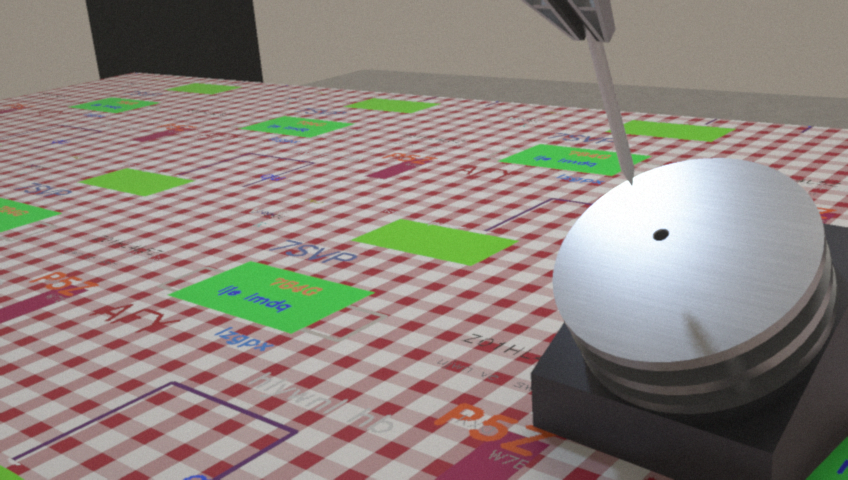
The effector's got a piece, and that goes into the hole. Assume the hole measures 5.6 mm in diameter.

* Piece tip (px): (632, 185)
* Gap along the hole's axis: 28.0 mm
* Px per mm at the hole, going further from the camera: 1.8
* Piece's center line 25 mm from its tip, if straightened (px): (611, 134)
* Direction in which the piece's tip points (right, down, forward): [0.32, 0.78, 0.54]
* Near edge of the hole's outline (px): (662, 239)
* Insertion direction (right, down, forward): [0.42, 0.67, 0.62]
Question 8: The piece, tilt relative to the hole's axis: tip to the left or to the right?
Left
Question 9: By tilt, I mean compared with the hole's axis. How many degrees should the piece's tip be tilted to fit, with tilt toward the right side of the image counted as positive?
6.3°
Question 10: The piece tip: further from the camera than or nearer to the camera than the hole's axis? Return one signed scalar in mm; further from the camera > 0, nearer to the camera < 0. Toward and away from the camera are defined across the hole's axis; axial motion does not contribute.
0.3
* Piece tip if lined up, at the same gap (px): (640, 182)
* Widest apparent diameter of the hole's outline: 15 px
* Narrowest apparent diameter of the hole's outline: 10 px
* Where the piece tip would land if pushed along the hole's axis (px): (653, 237)
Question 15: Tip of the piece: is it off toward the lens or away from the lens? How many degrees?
Toward the lens, 6.8°
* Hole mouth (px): (660, 234)
